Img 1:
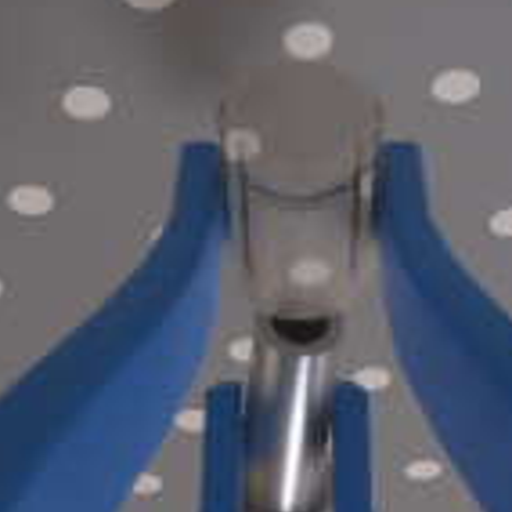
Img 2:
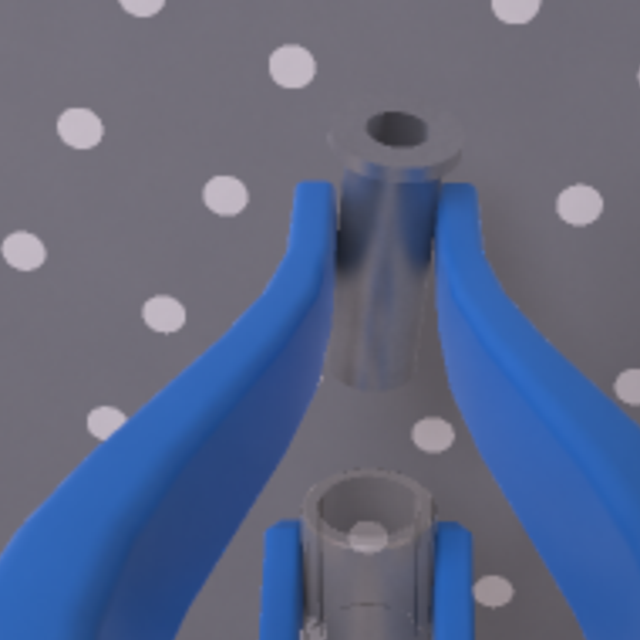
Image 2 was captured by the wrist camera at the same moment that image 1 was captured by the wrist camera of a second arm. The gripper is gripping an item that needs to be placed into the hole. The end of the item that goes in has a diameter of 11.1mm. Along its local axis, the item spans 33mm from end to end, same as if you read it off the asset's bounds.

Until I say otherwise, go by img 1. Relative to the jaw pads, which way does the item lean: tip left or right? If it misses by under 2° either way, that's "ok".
Right
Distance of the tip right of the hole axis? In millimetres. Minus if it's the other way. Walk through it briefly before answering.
Tip at [299, 322], hole at [300, 258]
Gap along the axis ≈ 18.6 mm
Pushed straight in, it lands at [299, 232]
Its miss has a component of 0.7 px left
Scale that way ≈ 8.95 px/mm
Offset = 0.7 / 8.95 = 0.1 mm
Answer: -0.1
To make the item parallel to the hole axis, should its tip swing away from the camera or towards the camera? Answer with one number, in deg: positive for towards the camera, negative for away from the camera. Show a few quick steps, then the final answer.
Tip at [299, 322]
30 mm back along its center line: [280, 476]
If it were straight, that would be at [299, 443]
The difference has a component of 35.1 px towards the camera
At about 6.79 px/mm, that's 35.1 / 6.79 = 5.2 mm
Its tail end leans asin(5.2 / 30) = 10° that way, so its tip points away from the camera
Answer: 10
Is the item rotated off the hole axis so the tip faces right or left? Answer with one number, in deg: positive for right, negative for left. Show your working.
Tip at [299, 322]
30 mm back along its center line: [280, 476]
If it were straight, that would be at [299, 443]
The difference has a component of 19.1 px left
At about 7.5 px/mm, that's 19.1 / 7.5 = 2.5 mm
Its tail end leans asin(2.5 / 30) = 5° that way, so its tip points right
Answer: 5
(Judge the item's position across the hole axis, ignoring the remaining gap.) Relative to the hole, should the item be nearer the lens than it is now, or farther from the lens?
Nearer
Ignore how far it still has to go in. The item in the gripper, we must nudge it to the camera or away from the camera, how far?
To the camera, 3.5 mm.
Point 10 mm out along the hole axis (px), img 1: [300, 307]
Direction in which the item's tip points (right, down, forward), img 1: [0.09, -0.75, -0.66]
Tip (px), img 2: [370, 360]
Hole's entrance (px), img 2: [368, 505]
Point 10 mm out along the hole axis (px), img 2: [369, 437]
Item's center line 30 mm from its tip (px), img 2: [395, 154]
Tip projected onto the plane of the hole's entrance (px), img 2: [369, 489]
